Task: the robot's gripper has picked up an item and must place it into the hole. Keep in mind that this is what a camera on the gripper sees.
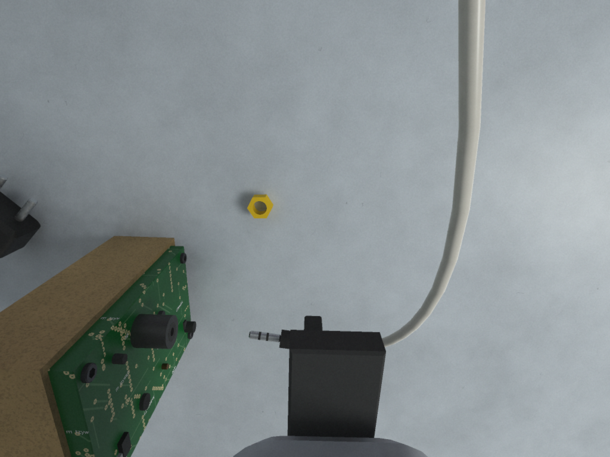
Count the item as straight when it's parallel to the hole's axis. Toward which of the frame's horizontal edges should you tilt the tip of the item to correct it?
Toward the bottom edge

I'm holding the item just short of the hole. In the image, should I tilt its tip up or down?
Down

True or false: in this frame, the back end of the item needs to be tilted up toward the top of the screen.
True
